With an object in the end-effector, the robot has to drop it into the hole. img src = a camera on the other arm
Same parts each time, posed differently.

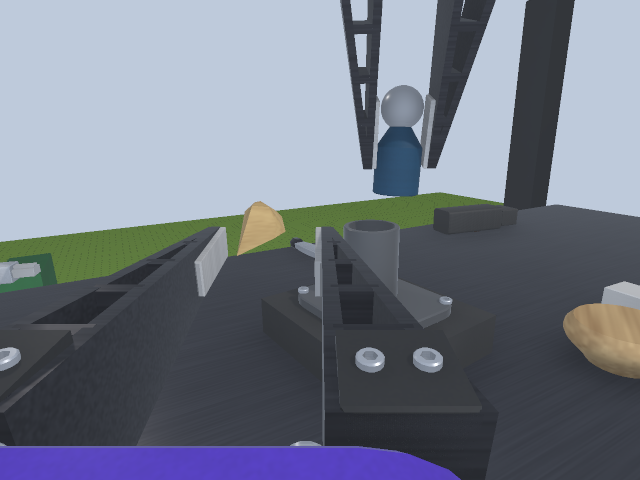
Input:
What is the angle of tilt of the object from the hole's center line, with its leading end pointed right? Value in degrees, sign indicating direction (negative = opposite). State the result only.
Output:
-3
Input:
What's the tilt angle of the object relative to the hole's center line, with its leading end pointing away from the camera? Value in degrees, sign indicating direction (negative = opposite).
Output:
-1
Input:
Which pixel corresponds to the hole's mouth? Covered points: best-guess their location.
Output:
x=371, y=225
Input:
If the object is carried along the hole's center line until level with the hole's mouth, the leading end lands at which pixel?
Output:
x=394, y=221

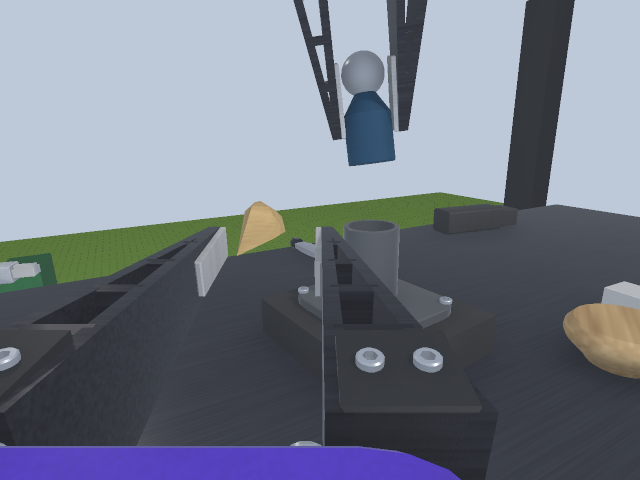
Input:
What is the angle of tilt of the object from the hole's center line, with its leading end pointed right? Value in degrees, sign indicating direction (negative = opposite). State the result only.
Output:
7
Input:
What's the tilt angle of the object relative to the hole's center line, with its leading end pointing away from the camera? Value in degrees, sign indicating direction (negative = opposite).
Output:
-6
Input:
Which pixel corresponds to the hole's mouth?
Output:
x=371, y=225
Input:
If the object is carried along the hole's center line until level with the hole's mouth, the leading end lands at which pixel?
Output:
x=370, y=223

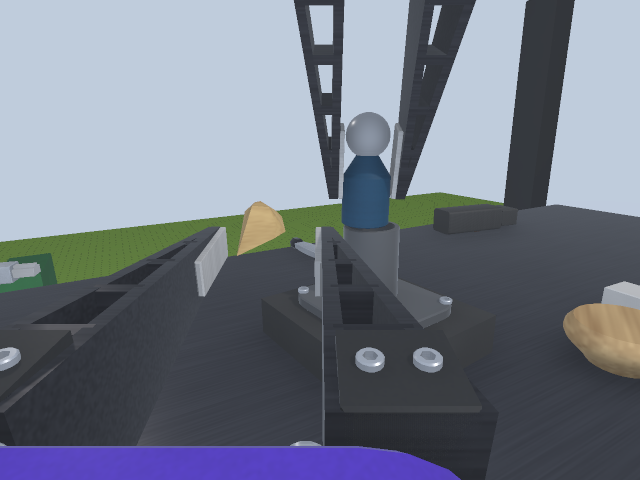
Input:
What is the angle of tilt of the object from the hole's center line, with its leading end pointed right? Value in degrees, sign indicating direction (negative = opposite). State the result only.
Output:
-1
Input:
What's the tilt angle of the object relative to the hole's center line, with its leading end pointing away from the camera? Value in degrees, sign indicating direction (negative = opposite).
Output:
2
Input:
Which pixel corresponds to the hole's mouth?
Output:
x=371, y=225
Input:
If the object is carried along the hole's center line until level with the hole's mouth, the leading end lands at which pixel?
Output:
x=364, y=226

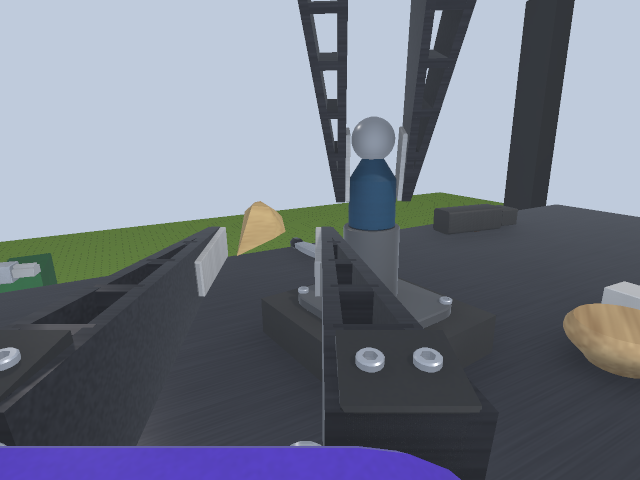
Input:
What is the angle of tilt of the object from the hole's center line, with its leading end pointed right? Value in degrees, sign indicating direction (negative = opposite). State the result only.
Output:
0
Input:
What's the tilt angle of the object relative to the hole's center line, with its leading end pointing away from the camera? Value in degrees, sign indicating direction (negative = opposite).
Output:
0
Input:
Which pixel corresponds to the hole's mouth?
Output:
x=371, y=225
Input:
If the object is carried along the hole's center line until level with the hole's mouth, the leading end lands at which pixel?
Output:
x=371, y=225
